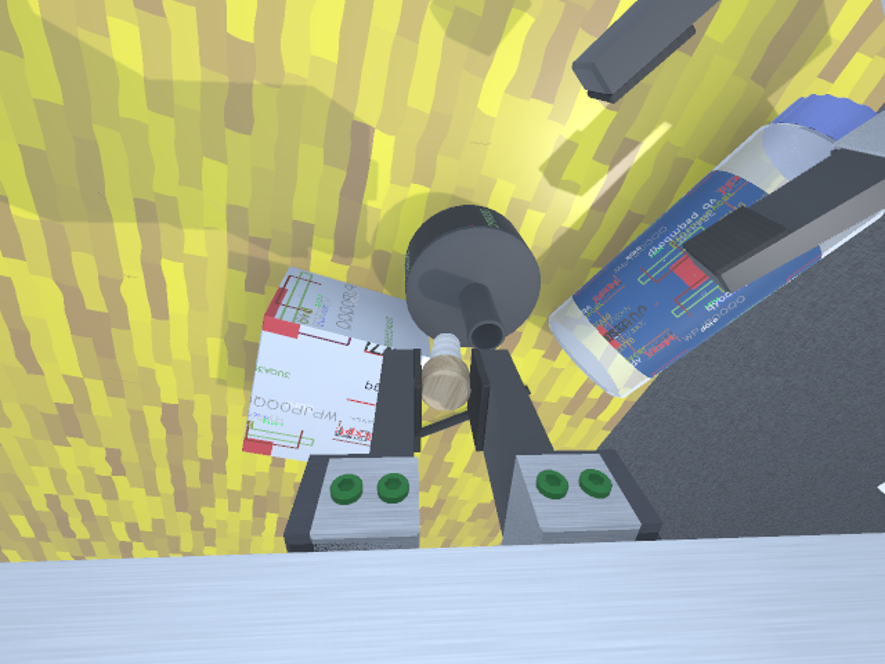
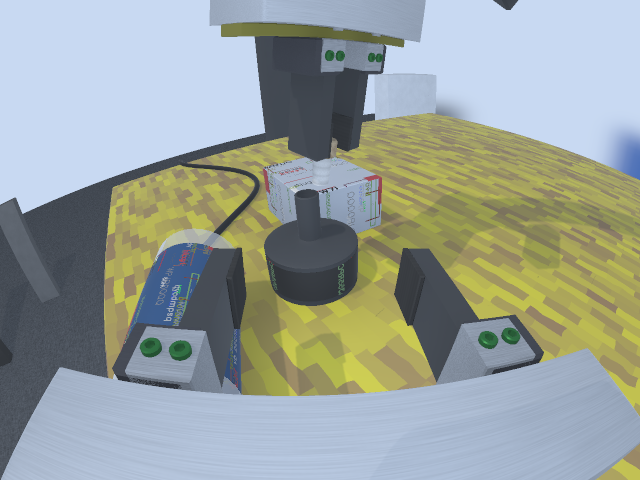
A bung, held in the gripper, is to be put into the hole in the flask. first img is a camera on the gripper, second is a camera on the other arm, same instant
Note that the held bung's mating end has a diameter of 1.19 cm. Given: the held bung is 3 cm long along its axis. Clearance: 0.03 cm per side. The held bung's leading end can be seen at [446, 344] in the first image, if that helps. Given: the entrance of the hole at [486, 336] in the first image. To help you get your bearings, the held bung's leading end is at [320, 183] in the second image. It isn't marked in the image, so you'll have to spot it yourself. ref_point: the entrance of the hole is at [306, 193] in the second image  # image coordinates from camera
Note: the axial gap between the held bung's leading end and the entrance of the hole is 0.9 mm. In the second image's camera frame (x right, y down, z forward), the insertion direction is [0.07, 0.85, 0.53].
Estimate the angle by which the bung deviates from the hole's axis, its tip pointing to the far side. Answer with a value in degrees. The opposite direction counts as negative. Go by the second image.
-1
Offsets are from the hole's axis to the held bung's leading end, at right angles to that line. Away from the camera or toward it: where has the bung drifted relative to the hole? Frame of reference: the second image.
Away from it
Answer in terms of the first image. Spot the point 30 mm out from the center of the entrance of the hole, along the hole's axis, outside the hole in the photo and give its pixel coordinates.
[503, 390]
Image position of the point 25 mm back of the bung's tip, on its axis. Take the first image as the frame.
[445, 384]
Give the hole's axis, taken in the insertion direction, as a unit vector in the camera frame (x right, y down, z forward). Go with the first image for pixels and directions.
[-0.08, -0.59, 0.81]
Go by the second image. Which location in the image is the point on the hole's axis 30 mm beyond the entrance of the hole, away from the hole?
[302, 146]
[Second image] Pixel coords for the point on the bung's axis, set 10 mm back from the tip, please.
[321, 168]
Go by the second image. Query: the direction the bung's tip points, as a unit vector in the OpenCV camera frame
[-0.08, 0.86, 0.51]
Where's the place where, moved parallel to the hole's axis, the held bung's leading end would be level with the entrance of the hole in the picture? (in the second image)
[320, 184]
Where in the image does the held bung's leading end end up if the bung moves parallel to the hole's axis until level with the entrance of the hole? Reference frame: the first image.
[446, 343]
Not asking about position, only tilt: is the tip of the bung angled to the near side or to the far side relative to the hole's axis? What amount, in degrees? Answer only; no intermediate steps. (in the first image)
Far side, 7 degrees
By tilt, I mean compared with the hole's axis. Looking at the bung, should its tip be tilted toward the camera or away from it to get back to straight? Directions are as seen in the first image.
toward
